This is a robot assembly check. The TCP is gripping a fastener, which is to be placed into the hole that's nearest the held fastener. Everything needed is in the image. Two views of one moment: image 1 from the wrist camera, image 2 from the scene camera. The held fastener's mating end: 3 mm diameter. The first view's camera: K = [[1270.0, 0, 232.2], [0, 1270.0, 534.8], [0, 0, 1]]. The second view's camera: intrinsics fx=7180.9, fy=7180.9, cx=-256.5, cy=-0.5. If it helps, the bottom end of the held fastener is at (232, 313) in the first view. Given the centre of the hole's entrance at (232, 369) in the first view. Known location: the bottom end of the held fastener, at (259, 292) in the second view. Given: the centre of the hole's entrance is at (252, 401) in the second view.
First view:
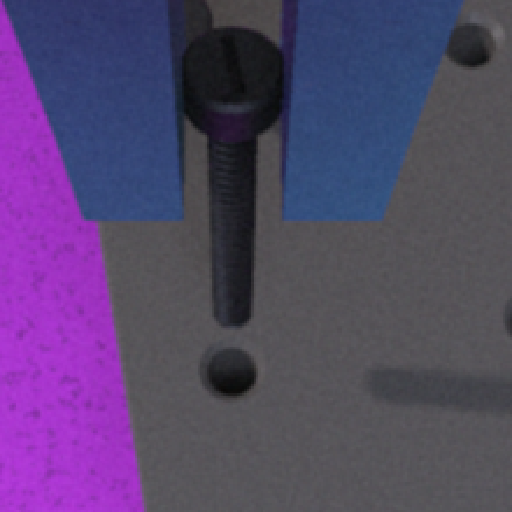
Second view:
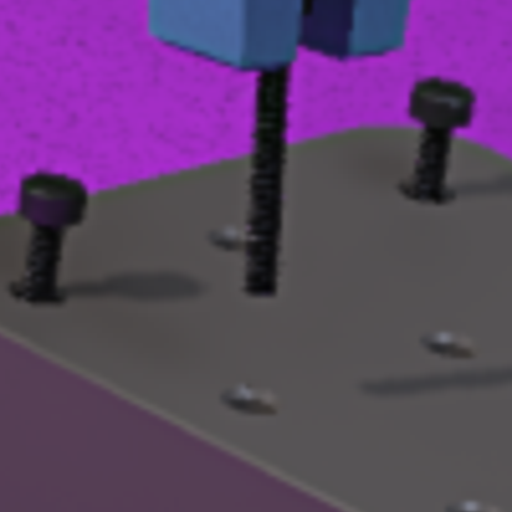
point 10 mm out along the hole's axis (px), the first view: (231, 326)
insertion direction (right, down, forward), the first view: [0.01, 0.18, 0.98]
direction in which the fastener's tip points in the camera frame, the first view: [0.00, 0.33, 0.94]
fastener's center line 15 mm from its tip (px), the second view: (271, 114)
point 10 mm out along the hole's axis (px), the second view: (270, 289)
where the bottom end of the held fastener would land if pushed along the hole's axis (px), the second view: (243, 394)
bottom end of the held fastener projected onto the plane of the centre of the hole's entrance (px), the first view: (233, 353)

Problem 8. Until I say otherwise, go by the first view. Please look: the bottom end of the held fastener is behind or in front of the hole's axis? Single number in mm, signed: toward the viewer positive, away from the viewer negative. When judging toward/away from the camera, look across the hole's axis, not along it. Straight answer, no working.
-1

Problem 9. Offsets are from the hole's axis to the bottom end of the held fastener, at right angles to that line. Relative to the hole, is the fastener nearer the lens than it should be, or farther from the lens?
Farther

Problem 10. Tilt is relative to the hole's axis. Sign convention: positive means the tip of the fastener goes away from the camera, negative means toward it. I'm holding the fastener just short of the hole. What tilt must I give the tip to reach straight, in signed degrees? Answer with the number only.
9

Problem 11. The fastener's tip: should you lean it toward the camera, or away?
away

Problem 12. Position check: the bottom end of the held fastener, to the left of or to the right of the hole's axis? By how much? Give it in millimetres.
0 mm
